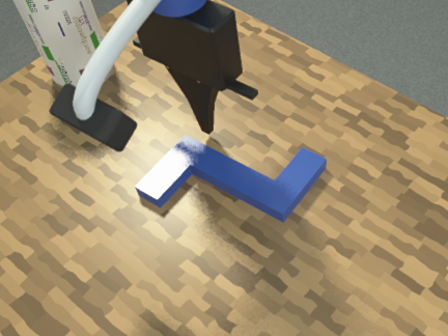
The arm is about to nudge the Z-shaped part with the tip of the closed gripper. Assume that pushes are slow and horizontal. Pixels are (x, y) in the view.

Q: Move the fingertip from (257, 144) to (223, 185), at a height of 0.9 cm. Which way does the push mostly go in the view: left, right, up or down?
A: down

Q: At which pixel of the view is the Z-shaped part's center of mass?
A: (232, 177)

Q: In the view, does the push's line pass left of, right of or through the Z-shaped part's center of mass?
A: Through it

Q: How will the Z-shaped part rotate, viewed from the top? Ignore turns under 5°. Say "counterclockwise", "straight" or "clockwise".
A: straight
